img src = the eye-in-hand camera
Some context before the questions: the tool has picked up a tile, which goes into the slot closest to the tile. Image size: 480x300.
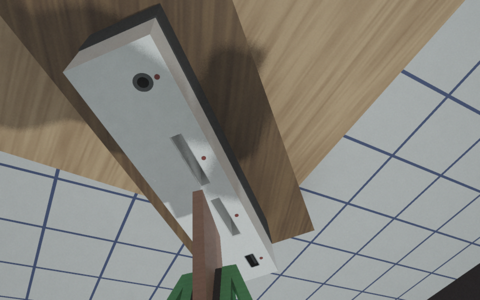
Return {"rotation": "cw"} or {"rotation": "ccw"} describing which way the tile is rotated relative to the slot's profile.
{"rotation": "cw"}
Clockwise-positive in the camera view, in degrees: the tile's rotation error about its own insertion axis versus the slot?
9°
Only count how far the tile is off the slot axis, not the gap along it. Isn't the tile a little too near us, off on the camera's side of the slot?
No
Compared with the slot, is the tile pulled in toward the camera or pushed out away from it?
Pushed out
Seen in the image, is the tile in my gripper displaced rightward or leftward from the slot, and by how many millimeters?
Rightward, 5.9 mm
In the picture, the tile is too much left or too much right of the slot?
Too much right
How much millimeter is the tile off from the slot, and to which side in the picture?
5.9 mm to the right
